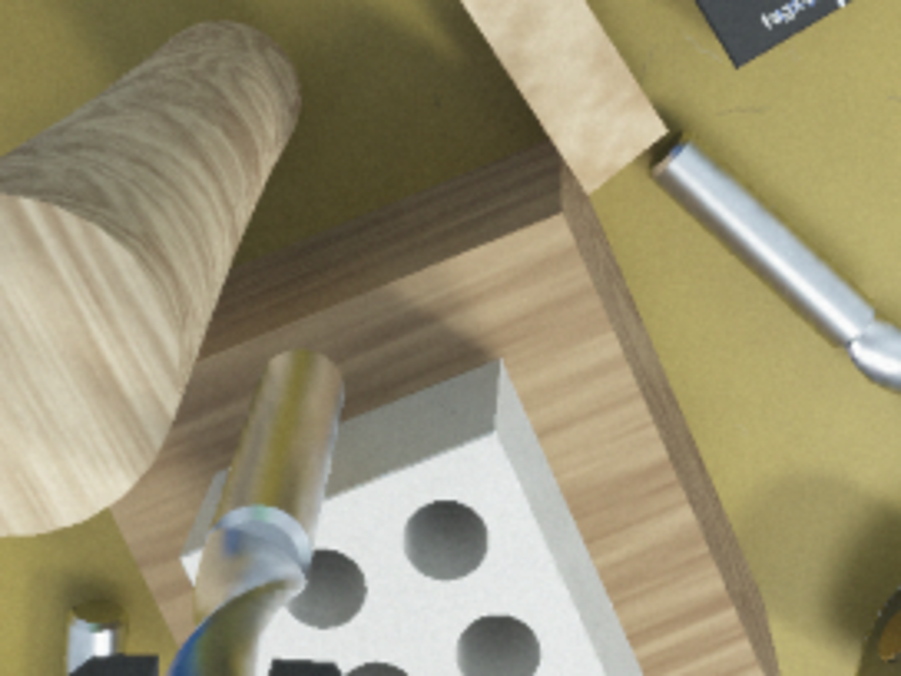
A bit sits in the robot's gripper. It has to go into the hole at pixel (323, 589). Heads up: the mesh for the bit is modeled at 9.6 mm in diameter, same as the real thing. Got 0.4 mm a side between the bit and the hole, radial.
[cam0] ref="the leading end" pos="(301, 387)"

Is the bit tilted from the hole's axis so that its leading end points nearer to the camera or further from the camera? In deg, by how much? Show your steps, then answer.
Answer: Leading end at (301, 387)
50 mm back along its center line: (242, 611)
If it were straight, that would be at (222, 602)
The difference has a component of 3.3 px further from the camera
At about 10.9 px/mm, that's 3.3 / 10.9 = 0.3 mm
Its rear end leans asin(0.3 / 50) = 0° that way
Answer: 0°
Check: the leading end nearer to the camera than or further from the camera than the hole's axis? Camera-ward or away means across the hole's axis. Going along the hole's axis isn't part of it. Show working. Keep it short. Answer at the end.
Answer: Leading end at (301, 387), hole at (323, 589)
Gap along the axis ≈ 12.3 mm
Pushed straight in, it lands at (315, 349)
Its miss has a component of 228.5 px nearer to the camera
Scale that way ≈ 7.9 px/mm
Offset = 228.5 / 7.9 = 28.9 mm
Answer: Nearer
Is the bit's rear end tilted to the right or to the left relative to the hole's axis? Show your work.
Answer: Leading end at (301, 387)
50 mm back along its center line: (242, 611)
If it were straight, that would be at (222, 602)
The difference has a component of 22.0 px to the right
At about 11.83 px/mm, that's 22.0 / 11.83 = 1.9 mm
Its rear end leans asin(1.9 / 50) = 2° that way, so its leading end points to the left
Answer: Right
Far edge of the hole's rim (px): (311, 627)
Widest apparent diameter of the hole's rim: 87 px
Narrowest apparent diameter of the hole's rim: 80 px
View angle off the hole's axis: 28°
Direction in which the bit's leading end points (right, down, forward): [-0.05, -0.20, 0.98]
